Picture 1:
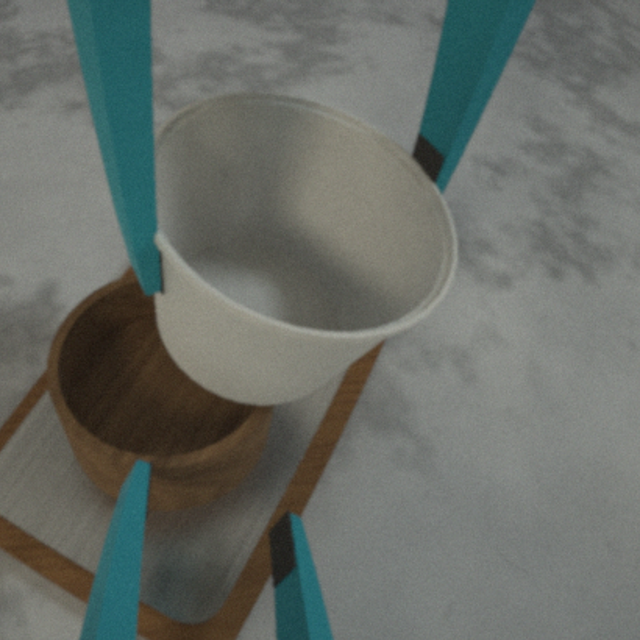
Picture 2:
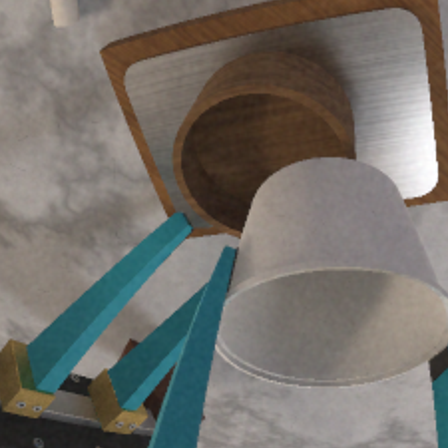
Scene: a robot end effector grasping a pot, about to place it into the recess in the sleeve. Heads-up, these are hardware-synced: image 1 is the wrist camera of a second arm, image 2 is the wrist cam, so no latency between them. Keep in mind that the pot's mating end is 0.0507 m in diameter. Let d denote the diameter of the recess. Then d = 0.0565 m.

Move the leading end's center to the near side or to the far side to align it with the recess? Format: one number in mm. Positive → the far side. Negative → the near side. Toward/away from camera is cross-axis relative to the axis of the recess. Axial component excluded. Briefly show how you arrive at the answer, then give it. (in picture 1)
Picture 1: leading end at x=252, y=317, recess at x=162, y=358
Picture 2: leading end at x=327, y=214, recess at x=262, y=171
Let g be the gap along the axis, d the offset away from picture 1's camera, and s the offset to the right in picture 1
s ≈ 23.4 mm
In picture 1 it looks 8.8 mm out along the axis: 0.55 g + 0.83 d - 0.11 s = 8.8
In picture 2 it looks 9.1 mm out along the axis: 0.55 g - 0.68 d + 0.49 s = 9.1
Solving: g = 6.9 mm, d = 9.1 mm
So: -9.1

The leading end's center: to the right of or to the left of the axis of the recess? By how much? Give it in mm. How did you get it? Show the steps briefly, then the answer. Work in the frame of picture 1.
Leading end at x=252, y=317, recess at x=162, y=358
Gap along the axis ≈ 7.1 mm
Pushed straight in, it lands at x=250, y=332
Its miss has a component of 87.7 px right
Scale that way ≈ 3.74 px/mm
Offset = 87.7 / 3.74 = 23.4 mm
So: right, 23.4 mm

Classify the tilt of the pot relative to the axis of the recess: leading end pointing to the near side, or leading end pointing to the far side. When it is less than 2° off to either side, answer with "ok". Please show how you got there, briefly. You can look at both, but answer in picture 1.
Leading end at x=252, y=317
30 mm back along its center line: x=285, y=245
If it were straight, that would be at x=261, y=236
The difference has a component of 6.7 px to the near side
At about 3.18 px/mm, that's 6.7 / 3.18 = 2.1 mm
Its tail end leans asin(2.1 / 30) = 4° that way, so its leading end points to the far side
So: far side

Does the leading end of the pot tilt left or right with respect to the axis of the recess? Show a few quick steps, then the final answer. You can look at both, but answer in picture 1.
Leading end at x=252, y=317
30 mm back along its center line: x=285, y=245
If it were straight, that would be at x=261, y=236
The difference has a component of 22.9 px right
At about 4.44 px/mm, that's 22.9 / 4.44 = 5.2 mm
Its tail end leans asin(5.2 / 30) = 10° that way, so its leading end points left
So: left
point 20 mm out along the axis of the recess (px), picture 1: x=158, y=312
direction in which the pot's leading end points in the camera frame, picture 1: [-0.19, 0.46, 0.87]
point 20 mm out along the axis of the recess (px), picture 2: x=254, y=206
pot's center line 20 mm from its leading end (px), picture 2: x=330, y=262
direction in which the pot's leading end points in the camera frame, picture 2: [-0.05, -0.71, 0.71]
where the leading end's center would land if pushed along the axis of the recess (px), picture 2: x=328, y=202

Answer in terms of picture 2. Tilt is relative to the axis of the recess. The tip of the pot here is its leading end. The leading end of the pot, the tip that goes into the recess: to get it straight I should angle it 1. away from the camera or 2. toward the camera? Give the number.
1

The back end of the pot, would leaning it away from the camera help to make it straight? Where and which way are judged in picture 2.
No
